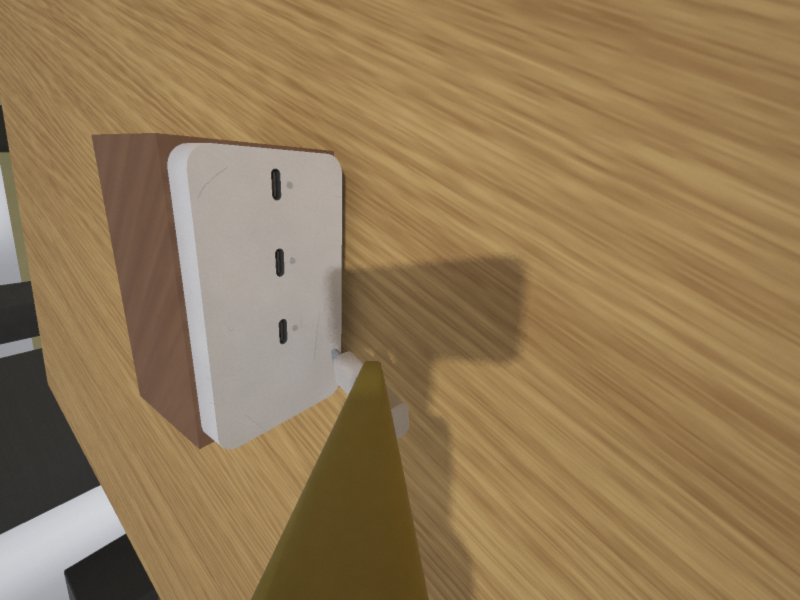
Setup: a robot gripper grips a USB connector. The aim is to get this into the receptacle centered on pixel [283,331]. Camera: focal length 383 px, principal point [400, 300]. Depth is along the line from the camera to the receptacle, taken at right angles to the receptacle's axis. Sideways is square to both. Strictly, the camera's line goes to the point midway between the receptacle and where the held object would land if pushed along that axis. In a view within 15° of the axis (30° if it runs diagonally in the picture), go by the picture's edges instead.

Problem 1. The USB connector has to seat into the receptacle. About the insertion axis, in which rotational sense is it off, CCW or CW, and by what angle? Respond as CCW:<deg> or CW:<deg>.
CCW:10

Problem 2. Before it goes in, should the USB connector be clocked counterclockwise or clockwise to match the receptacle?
clockwise

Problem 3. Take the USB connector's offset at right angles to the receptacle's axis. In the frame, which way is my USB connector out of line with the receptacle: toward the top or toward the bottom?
bottom

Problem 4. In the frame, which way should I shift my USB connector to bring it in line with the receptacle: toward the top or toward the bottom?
top

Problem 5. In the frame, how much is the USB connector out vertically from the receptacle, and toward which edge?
0.9 mm, toward the bottom edge

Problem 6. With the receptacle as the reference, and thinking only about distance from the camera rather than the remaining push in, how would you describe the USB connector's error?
Further from the camera than the target

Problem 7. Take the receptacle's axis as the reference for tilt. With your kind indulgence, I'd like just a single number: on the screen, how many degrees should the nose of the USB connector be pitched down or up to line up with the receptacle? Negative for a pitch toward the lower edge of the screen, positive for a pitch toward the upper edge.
-13°

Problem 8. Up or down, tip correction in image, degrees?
Down 13°

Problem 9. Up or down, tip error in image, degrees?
Up 13°

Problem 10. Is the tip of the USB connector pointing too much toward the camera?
No

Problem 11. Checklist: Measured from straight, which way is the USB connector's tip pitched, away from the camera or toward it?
The tip is pitched 12° away from the camera.
